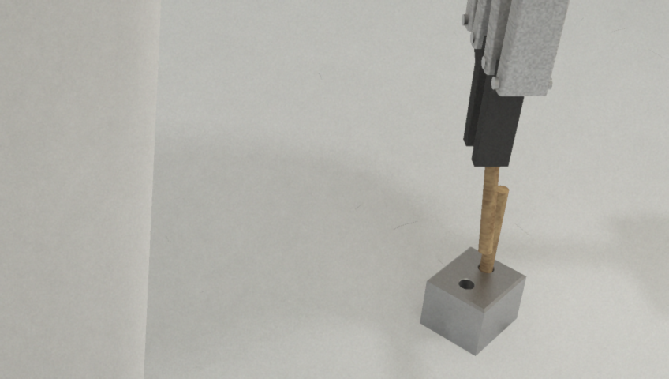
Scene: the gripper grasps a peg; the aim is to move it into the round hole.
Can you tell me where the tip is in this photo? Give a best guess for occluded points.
(485, 251)
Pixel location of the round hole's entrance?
(466, 283)
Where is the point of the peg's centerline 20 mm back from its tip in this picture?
(488, 206)
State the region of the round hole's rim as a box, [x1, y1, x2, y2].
[458, 278, 474, 288]
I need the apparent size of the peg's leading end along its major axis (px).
14 px
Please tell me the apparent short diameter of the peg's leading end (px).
6 px
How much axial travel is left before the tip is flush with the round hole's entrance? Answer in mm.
20.0 mm
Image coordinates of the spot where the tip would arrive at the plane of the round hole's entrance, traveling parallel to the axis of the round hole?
(477, 288)
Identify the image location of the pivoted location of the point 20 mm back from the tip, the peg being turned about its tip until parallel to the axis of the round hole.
(493, 211)
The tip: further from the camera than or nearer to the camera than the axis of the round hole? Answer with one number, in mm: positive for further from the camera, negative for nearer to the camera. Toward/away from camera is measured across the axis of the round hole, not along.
-1.8
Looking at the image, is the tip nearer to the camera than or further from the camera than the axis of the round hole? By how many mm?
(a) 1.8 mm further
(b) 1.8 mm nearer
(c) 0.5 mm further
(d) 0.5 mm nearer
b
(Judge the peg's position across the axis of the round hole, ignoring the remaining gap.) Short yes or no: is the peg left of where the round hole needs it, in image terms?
No
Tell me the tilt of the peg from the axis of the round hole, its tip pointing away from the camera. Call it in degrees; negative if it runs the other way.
-10
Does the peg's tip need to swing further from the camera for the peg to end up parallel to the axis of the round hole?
Yes
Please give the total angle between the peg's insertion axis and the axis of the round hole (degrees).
12 degrees
